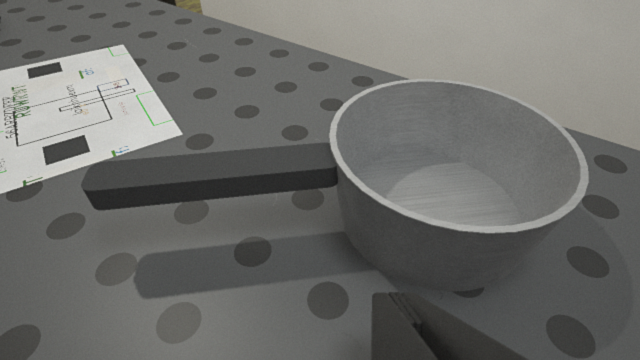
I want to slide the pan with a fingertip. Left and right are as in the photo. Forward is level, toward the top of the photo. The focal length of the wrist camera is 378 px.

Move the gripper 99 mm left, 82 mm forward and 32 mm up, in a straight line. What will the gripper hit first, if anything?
Nothing
